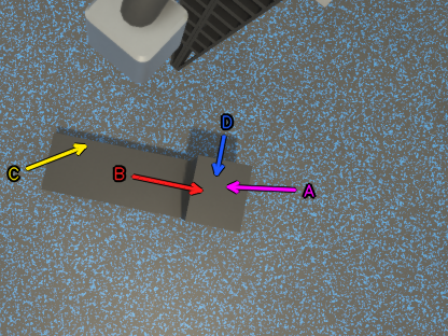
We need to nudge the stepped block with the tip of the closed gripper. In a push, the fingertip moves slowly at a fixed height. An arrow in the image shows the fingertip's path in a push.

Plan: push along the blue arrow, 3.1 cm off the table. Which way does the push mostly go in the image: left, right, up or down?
down

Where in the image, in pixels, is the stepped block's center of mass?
(169, 185)

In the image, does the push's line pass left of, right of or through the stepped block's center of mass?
Right of it

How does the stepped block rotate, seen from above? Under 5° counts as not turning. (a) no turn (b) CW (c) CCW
b
